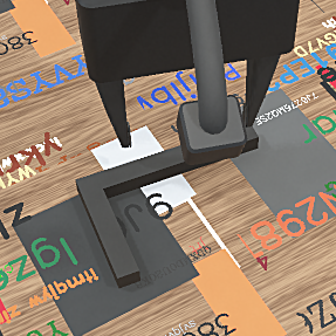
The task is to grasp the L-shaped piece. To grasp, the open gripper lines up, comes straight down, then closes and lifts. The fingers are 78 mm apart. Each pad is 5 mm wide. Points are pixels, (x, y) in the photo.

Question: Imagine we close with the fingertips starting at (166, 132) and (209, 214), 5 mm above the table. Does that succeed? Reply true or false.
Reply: true
